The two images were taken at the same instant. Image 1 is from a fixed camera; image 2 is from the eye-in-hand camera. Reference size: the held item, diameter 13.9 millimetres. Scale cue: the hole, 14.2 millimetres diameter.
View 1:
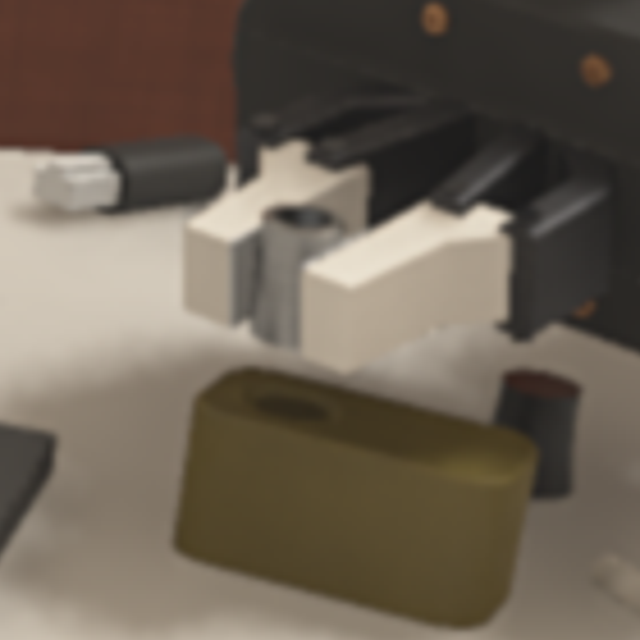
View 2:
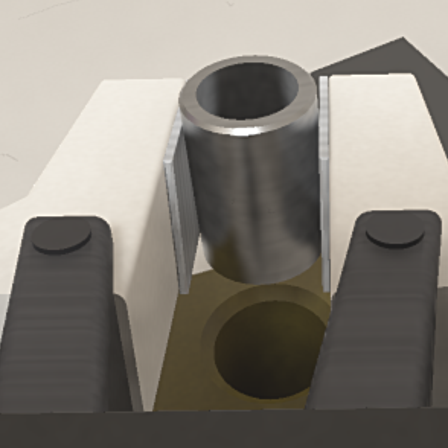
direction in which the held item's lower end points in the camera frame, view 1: [-0.13, 0.87, 0.47]
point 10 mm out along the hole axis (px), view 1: [301, 346]
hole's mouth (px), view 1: [292, 402]
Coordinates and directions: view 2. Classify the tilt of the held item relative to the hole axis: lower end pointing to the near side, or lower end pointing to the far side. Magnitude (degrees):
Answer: near side, 5°
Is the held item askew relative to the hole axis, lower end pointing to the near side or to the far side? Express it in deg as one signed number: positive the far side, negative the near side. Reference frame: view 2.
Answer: -5
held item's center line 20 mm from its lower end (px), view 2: [247, 93]
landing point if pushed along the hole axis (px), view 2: [271, 312]
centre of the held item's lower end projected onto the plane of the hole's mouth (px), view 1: [278, 407]
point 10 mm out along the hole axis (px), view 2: [266, 287]
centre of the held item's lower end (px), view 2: [263, 240]
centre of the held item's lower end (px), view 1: [290, 332]
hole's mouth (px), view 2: [271, 340]
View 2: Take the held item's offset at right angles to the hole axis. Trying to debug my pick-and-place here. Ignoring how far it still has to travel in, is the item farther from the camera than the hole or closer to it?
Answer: Farther
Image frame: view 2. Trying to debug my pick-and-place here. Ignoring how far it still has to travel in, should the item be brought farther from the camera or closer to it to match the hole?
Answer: Closer
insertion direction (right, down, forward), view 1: [-0.17, 0.90, 0.39]
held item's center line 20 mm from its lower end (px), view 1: [302, 219]
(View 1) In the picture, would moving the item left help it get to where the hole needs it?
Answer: No
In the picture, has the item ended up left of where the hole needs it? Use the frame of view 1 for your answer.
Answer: Yes
